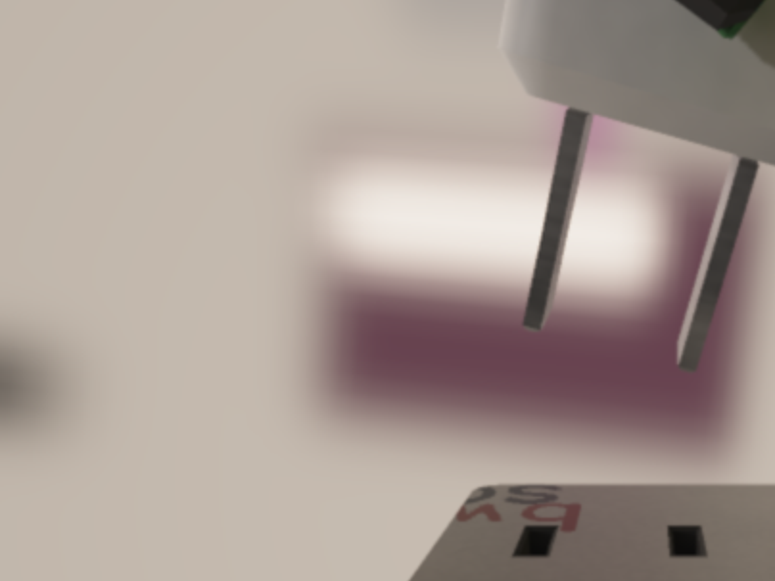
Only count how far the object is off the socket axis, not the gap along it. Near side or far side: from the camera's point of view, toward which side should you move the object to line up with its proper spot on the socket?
Near side
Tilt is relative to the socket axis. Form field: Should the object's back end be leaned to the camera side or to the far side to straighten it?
The back end should be leaned 12° to the far side.
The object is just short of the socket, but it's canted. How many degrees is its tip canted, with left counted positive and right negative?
+14°
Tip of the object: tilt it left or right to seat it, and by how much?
Right by 14°
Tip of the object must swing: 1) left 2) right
2
